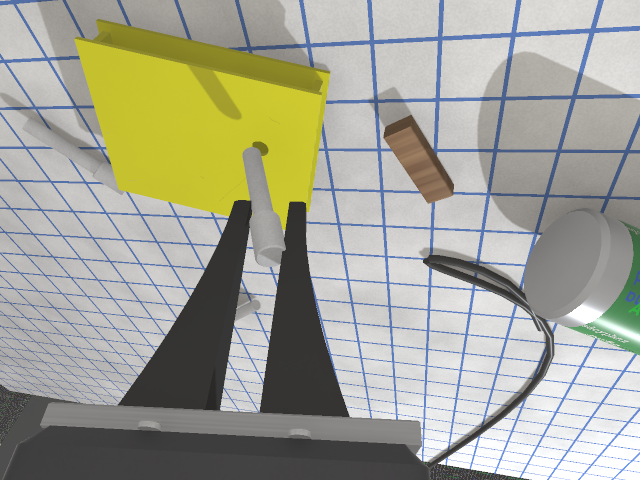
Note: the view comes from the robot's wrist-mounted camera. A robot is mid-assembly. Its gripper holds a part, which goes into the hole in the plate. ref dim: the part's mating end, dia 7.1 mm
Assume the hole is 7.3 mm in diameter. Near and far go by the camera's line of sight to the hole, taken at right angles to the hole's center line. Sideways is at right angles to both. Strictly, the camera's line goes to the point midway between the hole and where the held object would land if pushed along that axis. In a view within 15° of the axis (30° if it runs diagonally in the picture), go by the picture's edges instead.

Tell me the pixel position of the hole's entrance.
[259, 148]
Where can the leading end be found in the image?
[251, 154]
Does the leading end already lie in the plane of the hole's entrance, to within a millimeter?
no
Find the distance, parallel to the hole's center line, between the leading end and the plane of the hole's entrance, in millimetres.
9 mm
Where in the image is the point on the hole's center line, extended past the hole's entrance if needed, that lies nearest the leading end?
[253, 162]
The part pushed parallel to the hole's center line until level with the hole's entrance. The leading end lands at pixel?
[258, 140]
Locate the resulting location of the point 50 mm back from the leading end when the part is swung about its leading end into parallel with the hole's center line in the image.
[203, 252]
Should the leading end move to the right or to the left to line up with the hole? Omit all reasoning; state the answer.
right
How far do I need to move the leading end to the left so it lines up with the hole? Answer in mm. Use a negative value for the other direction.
-2
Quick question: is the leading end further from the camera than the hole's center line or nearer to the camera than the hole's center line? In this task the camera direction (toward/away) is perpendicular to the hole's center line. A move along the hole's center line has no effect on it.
nearer
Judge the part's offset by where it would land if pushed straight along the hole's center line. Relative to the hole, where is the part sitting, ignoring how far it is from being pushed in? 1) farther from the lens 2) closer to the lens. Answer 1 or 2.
2
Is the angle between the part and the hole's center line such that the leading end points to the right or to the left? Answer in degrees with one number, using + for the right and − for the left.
-22
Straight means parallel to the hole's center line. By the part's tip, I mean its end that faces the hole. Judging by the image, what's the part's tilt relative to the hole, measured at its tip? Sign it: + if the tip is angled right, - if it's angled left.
-22°
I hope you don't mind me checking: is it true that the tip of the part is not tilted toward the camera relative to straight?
Yes
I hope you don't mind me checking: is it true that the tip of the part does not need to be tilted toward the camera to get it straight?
No
